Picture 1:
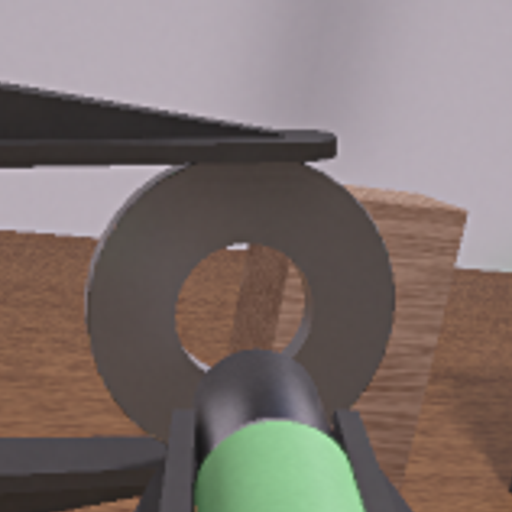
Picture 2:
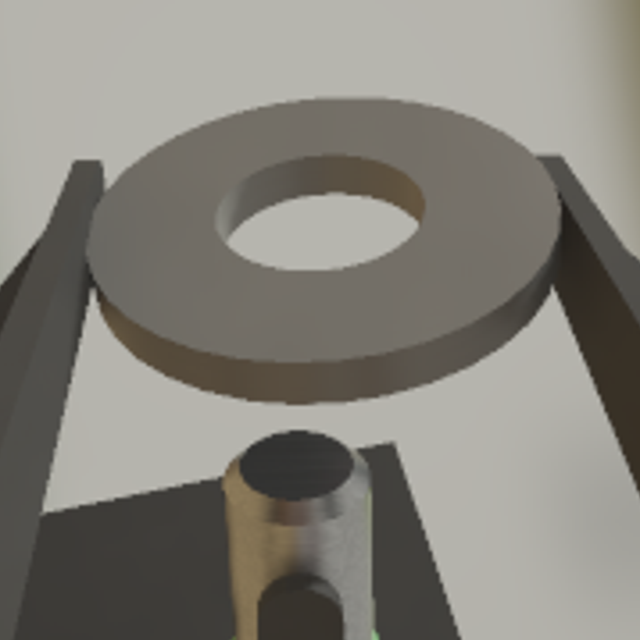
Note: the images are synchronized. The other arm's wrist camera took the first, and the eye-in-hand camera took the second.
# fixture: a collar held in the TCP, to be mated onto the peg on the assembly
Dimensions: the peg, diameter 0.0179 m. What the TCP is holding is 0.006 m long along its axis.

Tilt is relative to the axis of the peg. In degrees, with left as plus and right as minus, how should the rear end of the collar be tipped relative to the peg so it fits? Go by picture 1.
-8°

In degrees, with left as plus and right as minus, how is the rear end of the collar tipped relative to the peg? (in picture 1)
+8°

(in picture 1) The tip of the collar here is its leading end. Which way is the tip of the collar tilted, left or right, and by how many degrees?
Right, 8 degrees

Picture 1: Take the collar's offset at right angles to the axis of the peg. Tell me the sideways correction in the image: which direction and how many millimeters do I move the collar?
Left, 1.8 mm

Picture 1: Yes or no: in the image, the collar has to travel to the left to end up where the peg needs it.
Yes

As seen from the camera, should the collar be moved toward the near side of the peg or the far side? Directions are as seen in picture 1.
far

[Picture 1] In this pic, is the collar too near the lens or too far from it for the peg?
Too near

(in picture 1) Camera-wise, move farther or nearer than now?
Farther

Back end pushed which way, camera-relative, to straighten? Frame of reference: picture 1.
Toward the camera.
